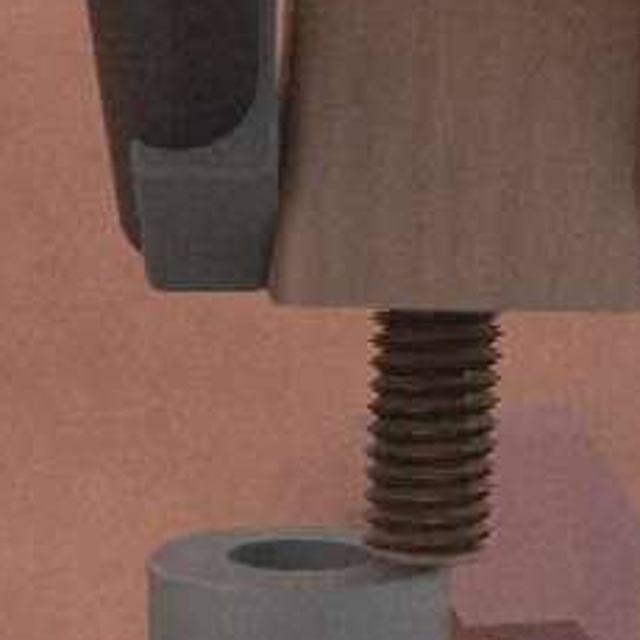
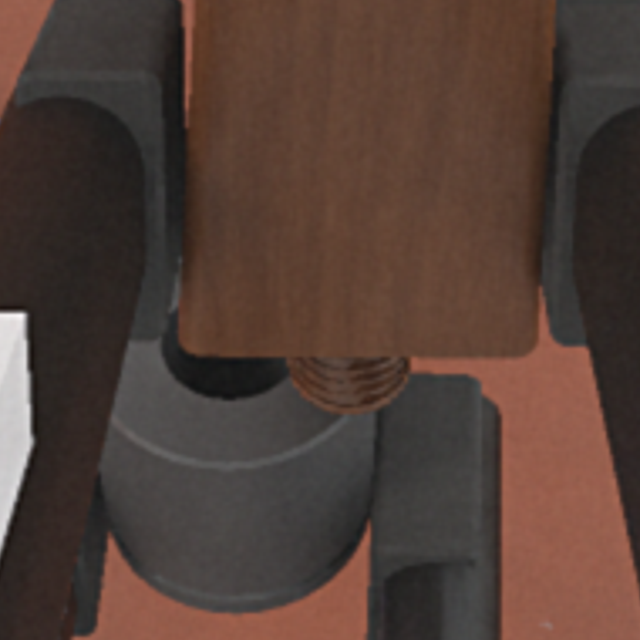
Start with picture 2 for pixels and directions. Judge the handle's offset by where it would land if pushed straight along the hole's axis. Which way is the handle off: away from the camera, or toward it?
toward
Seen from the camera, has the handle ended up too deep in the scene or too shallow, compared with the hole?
Too shallow
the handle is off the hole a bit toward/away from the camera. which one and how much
toward, 3.1 mm
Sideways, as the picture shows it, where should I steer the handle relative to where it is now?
Further left
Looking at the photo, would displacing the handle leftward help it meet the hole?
Yes
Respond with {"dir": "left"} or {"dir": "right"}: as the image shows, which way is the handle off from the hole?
{"dir": "right"}
